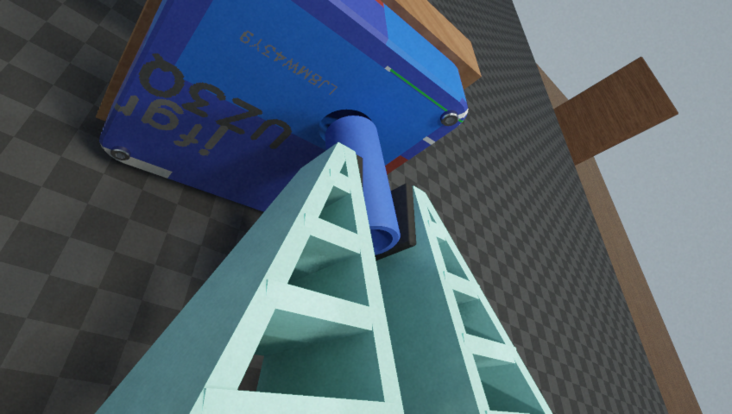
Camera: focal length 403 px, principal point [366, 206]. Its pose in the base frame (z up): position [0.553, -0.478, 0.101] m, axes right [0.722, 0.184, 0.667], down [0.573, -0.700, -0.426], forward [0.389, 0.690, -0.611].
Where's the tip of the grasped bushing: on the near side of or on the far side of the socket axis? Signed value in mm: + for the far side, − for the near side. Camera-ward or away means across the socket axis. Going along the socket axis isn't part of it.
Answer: 0.1
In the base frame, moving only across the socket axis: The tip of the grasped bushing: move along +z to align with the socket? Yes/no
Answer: No
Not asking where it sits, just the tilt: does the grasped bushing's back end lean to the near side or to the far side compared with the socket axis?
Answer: Near side
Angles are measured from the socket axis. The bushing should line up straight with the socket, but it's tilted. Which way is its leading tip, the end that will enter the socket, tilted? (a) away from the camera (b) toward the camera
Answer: a
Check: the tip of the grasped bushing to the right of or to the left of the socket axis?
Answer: Right
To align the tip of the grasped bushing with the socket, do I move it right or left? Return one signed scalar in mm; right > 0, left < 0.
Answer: -1.1
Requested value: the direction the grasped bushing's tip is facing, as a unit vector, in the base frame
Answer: [-0.35, 0.93, -0.09]
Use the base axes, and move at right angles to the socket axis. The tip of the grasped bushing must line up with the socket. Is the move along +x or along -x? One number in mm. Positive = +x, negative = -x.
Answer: -0.8
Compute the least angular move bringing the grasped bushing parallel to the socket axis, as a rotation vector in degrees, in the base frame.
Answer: [5, 2, -2]
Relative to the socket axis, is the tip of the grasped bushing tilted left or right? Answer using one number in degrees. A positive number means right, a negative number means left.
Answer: -5
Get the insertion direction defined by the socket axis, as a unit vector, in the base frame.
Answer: [-0.32, 0.95, 0.00]
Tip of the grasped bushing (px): [351, 135]
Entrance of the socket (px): [346, 129]
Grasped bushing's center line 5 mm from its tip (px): [353, 150]
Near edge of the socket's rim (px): [345, 109]
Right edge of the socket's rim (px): [373, 128]
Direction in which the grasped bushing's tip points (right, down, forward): [-0.14, -0.81, 0.57]
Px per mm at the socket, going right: 4.0
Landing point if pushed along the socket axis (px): [350, 129]
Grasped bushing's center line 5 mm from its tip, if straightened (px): [351, 151]
